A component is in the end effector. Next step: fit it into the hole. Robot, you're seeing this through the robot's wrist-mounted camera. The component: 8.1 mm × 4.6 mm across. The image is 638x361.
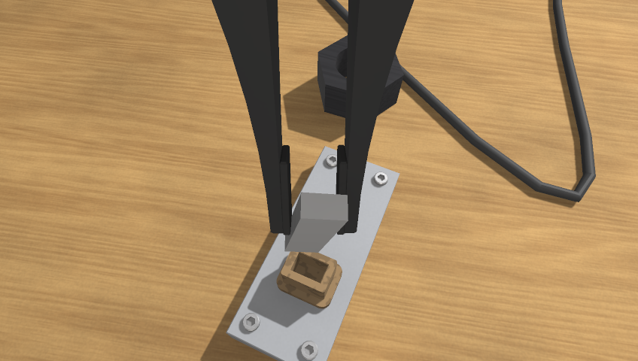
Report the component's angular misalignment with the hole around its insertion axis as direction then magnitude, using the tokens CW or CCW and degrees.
CCW 24

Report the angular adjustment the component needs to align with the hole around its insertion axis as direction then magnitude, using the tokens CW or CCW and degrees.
CW 24

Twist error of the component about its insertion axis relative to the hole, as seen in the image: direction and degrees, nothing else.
counterclockwise 24°

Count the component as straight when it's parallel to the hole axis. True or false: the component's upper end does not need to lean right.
true

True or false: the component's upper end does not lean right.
false

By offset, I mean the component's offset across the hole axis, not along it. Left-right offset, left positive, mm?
1.6 mm

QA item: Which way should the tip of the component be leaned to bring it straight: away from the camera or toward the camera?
The tip should be leaned 10° toward the camera.
